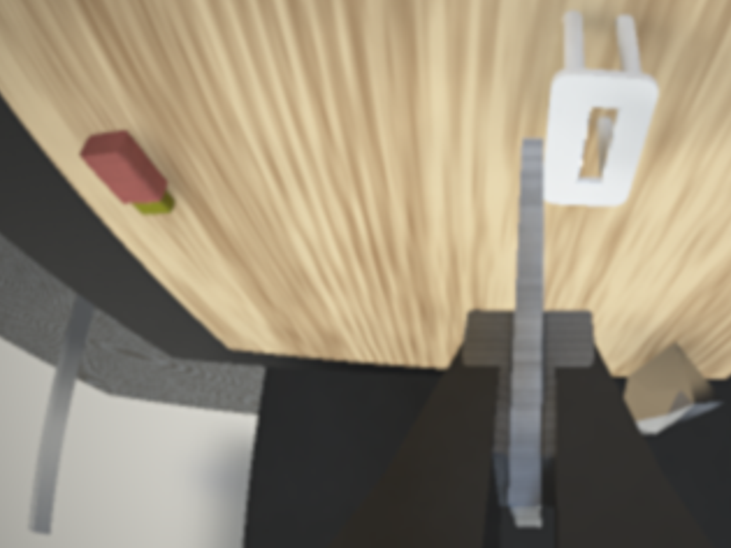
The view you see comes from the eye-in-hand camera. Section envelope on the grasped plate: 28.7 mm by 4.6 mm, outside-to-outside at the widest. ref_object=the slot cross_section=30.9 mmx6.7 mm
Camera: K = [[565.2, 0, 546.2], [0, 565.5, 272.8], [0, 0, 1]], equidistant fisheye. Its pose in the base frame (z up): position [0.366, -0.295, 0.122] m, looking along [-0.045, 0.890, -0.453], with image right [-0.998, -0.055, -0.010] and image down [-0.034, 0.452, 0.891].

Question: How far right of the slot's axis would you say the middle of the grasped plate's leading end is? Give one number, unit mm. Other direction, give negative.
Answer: -15.2
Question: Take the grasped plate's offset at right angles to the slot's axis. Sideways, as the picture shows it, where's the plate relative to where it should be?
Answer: Too far left
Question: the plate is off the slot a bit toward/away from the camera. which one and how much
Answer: toward, 11.2 mm
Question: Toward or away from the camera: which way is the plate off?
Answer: Toward the camera
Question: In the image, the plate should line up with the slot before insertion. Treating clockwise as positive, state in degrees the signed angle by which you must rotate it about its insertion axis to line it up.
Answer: +3.2°
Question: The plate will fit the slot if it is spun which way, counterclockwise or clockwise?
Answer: clockwise
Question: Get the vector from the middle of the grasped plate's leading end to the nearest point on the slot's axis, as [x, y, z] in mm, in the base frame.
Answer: [-16.1, 9.7, 0.0]
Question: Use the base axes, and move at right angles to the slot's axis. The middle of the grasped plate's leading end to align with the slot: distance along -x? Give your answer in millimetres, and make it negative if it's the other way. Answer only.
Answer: 16.1
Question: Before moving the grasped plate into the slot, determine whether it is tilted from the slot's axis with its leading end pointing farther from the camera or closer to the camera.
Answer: farther
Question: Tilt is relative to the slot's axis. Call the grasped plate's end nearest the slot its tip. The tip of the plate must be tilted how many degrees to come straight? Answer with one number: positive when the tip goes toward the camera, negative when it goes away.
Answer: +4.7°
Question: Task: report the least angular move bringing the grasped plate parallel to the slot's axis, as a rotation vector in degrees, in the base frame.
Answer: [-5, 0, 0]
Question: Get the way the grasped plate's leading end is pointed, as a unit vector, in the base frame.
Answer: [0.00, 0.08, -1.00]
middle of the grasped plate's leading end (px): (534,183)
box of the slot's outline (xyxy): [577, 107, 618, 184]
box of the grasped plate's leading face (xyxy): [522, 137, 544, 221]
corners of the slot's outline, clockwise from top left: (590,107), (618,109), (601,184), (577,183)
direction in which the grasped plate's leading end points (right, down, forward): [0.01, -0.85, 0.52]
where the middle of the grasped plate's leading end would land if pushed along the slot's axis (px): (536,121)
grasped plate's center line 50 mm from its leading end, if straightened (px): (529,404)
